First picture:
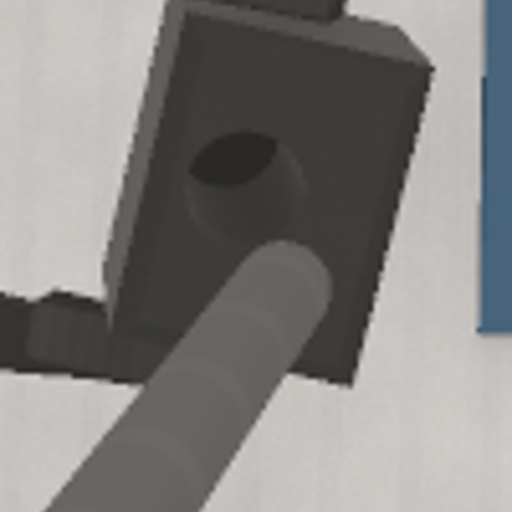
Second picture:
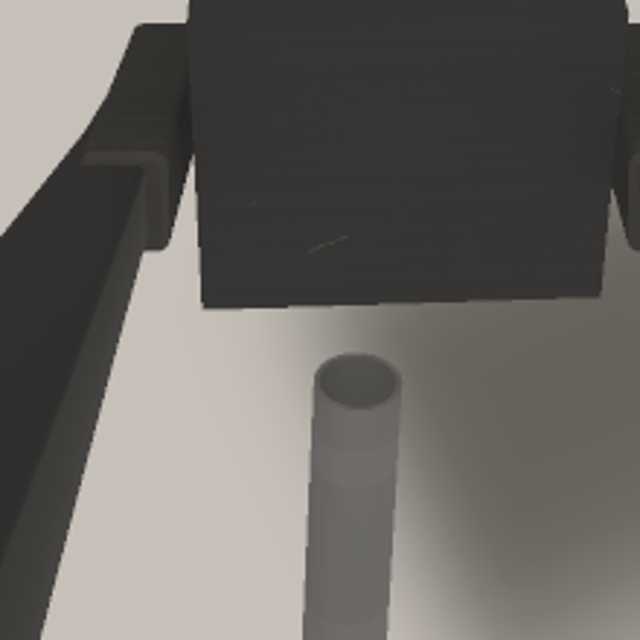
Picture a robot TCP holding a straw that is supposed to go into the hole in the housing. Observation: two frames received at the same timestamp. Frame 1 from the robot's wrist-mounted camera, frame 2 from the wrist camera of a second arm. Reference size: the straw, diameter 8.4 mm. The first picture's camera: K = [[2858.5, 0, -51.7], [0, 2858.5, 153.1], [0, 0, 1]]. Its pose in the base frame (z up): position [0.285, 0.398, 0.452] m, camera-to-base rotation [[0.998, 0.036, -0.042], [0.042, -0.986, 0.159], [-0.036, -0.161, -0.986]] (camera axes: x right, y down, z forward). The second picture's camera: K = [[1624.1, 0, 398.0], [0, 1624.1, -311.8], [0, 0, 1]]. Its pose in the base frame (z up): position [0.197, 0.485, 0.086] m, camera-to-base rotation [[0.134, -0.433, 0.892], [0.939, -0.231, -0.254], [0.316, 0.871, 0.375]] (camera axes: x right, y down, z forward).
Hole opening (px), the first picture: [244, 189]
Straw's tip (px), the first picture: [283, 287]
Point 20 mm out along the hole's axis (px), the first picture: [260, 233]
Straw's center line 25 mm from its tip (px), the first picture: [235, 355]
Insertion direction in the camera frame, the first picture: [0.03, -0.18, 0.98]
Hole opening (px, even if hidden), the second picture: [407, 239]
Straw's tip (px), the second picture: [358, 381]
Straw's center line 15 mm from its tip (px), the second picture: [351, 516]
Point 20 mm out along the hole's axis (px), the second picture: [403, 398]
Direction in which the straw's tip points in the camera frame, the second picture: [0.05, -0.97, -0.23]
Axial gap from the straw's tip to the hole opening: 21.1 mm
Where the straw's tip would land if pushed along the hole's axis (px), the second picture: [359, 214]
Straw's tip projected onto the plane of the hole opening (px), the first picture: [265, 237]
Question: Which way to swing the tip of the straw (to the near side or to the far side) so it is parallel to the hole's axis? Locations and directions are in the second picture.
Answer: Near side
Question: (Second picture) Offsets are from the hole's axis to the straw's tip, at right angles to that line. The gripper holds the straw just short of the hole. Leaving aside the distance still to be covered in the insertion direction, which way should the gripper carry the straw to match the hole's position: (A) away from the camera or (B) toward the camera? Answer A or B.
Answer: B
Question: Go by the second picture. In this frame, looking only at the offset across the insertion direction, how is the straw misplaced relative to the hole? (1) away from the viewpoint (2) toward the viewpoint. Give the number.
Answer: 1
